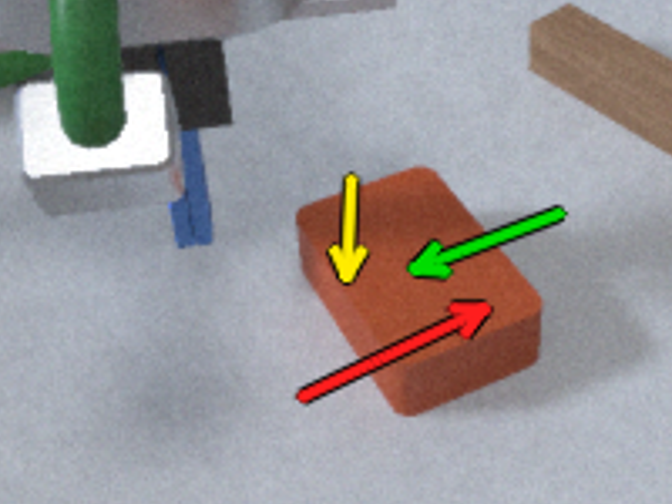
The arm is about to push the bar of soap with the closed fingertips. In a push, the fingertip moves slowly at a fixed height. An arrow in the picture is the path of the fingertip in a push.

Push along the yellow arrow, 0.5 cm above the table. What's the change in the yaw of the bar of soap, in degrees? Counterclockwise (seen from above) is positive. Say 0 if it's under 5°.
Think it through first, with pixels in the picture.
The push goes from (351, 179) to (346, 277).
In the picture, it goes mostly down.
The center of mass is at (415, 283). Projected to the push's height, it's at (415, 298).
The push's line passes left of the center of mass.
Pushing down, left of the center of mass, turns it counterclockwise.
Answer: 19
